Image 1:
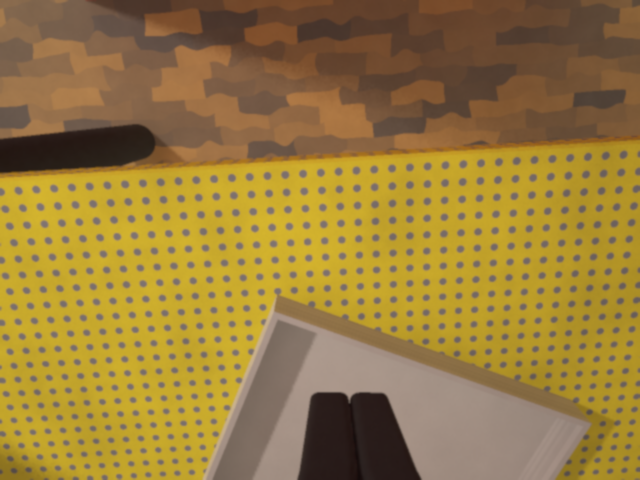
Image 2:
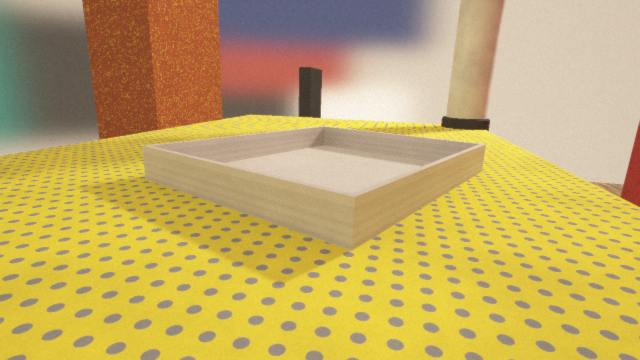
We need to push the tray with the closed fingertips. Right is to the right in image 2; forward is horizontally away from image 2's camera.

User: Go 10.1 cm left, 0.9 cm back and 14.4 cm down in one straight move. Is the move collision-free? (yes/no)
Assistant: yes
